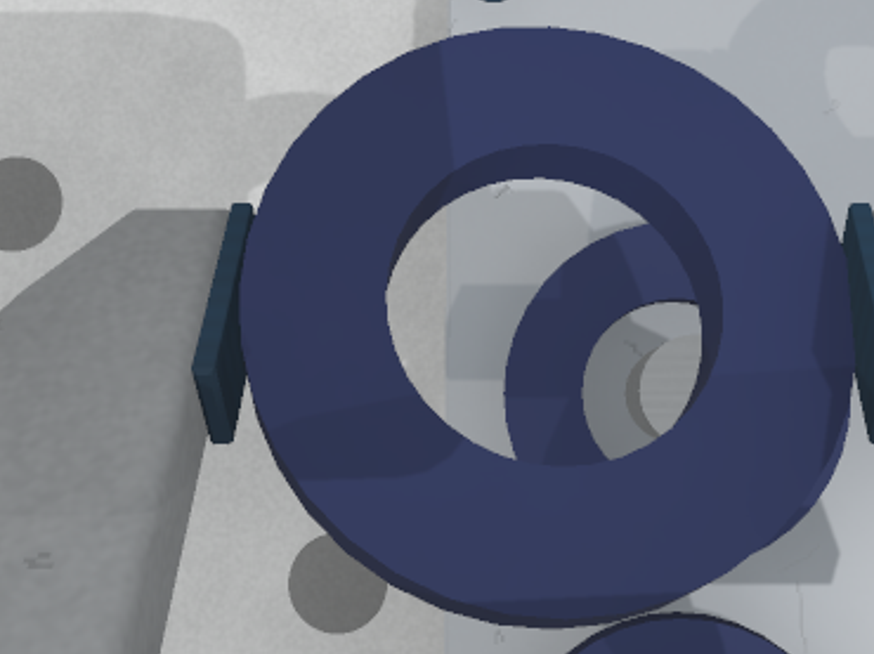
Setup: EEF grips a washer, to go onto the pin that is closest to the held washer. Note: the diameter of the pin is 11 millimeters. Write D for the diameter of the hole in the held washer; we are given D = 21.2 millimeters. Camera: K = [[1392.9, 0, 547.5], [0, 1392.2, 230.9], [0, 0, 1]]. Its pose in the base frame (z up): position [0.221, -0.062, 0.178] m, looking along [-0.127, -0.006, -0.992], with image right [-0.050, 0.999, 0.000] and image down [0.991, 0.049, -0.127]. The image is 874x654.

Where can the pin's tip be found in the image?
[696, 390]

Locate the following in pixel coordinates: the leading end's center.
[544, 325]

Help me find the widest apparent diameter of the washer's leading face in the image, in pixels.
589

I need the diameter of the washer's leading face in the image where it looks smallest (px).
553

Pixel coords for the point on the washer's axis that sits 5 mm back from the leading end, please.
[556, 300]

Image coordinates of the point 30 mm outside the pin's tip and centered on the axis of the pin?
[737, 385]

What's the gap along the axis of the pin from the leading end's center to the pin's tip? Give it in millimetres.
Unclear when looking along the axis: about 43 to 58 mm. A look from the side would settle it.

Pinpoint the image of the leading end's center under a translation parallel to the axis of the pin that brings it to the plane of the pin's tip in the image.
[545, 353]

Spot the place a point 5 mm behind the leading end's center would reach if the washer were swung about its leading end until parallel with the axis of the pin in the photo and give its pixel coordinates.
[544, 320]

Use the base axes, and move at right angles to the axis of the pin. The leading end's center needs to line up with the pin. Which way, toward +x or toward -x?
+x

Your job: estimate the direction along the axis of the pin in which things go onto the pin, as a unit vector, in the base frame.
[0.00, 0.00, -1.00]

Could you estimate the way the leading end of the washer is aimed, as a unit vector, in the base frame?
[0.26, -0.14, -0.96]

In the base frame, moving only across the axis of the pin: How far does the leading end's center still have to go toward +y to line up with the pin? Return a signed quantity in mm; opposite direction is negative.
14.8

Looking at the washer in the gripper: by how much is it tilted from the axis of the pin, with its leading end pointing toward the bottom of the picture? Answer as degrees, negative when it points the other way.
15

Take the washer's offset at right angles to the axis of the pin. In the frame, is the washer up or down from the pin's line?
It's up from the line in the frame.

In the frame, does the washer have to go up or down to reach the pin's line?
It has to go down in the frame.

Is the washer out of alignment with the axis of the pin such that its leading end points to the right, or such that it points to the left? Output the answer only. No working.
left

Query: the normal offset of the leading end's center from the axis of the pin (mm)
15.1
